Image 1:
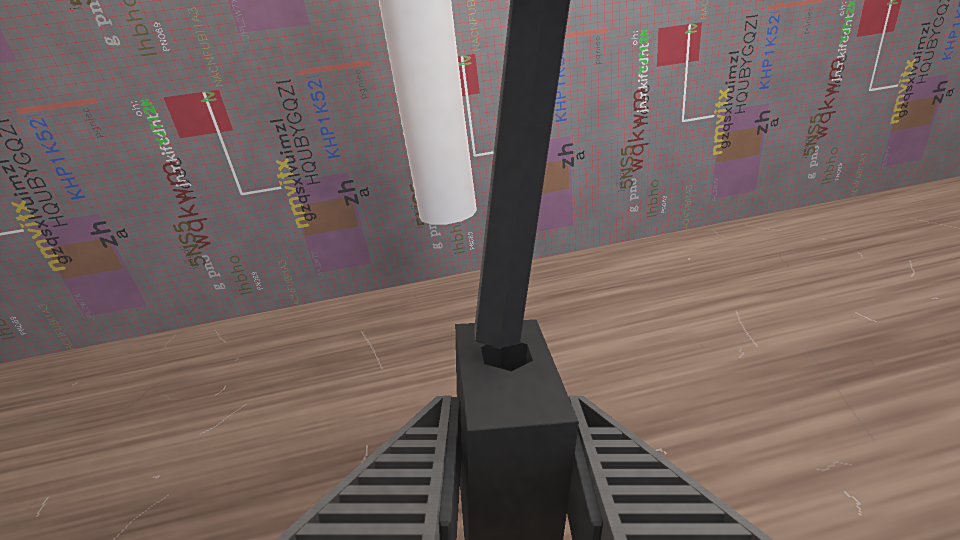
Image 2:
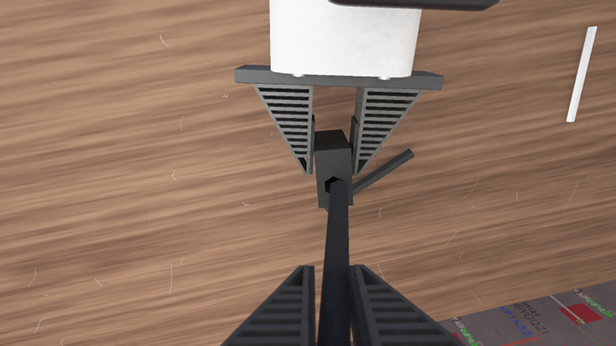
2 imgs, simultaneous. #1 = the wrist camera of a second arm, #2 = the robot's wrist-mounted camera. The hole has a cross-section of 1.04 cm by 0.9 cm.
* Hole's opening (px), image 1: (506, 353)
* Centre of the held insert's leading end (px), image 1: (496, 337)
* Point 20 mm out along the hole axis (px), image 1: (510, 255)
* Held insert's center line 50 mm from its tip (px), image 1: (535, 30)
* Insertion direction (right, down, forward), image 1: [-0.01, 0.90, 0.44]
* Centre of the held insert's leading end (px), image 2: (339, 187)
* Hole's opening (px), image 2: (334, 186)
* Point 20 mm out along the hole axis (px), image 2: (337, 204)
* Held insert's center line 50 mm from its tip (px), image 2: (336, 268)
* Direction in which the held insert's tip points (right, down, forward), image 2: [0.10, -0.46, 0.88]
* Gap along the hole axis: 4.1 mm
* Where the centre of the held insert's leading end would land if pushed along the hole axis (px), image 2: (338, 184)
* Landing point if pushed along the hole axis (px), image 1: (495, 356)

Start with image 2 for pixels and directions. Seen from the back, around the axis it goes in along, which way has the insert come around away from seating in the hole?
Clockwise

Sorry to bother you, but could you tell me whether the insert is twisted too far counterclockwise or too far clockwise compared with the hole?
Clockwise

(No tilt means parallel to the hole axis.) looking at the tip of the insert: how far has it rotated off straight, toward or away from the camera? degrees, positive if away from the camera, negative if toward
-6°

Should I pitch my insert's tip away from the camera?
Yes.

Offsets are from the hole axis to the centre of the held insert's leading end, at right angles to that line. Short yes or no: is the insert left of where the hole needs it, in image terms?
No

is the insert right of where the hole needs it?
yes

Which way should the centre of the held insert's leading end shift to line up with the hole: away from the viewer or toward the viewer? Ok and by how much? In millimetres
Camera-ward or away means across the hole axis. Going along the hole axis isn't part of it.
Away, 0.3 mm
